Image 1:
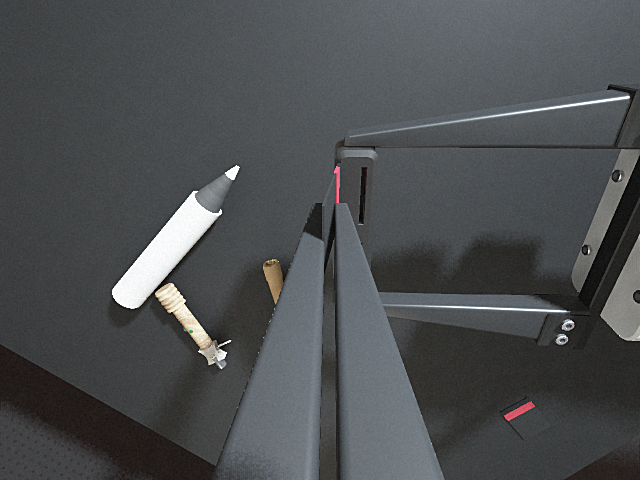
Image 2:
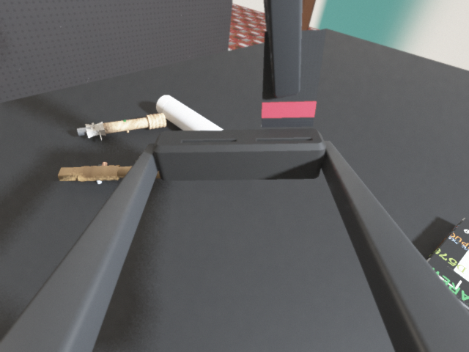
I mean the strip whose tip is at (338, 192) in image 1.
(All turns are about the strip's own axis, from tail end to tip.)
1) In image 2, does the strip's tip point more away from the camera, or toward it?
Away
